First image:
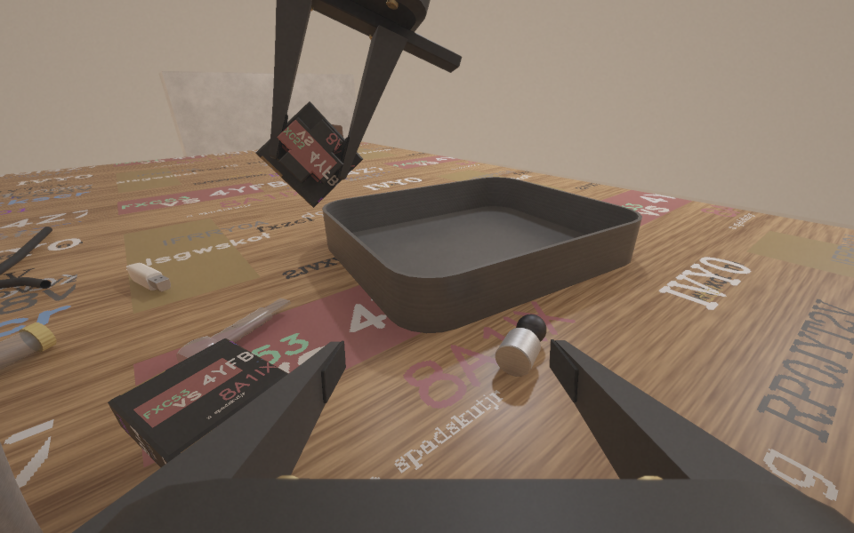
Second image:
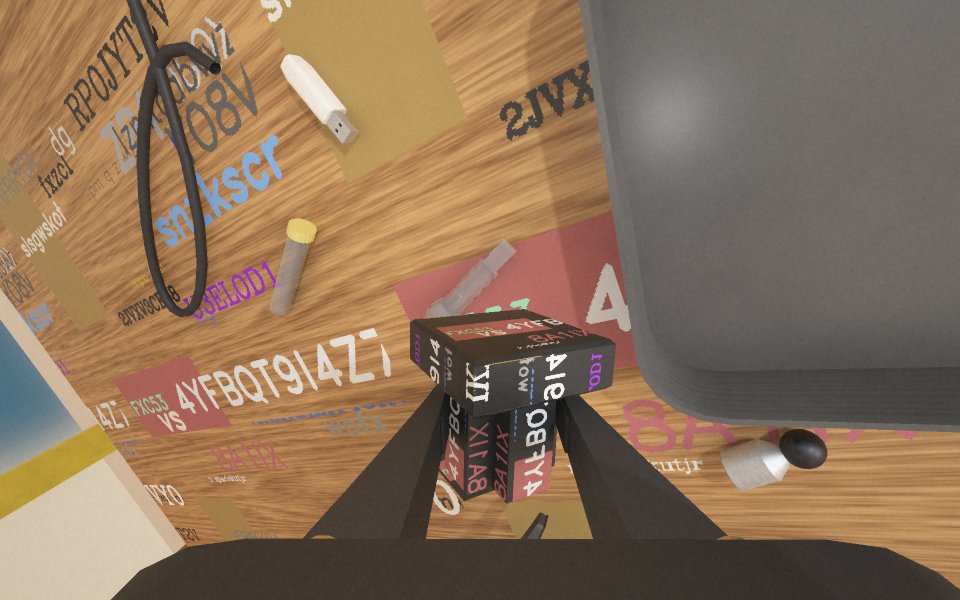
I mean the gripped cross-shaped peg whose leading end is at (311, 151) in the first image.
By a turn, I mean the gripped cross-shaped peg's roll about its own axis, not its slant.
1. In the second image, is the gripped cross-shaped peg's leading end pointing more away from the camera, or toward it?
away
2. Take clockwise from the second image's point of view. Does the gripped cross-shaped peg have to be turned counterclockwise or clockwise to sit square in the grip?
clockwise
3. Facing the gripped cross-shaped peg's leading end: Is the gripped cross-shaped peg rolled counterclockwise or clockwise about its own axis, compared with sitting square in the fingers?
clockwise
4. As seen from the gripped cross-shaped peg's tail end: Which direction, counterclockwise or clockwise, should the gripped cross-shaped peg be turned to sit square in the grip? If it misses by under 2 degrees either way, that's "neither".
clockwise
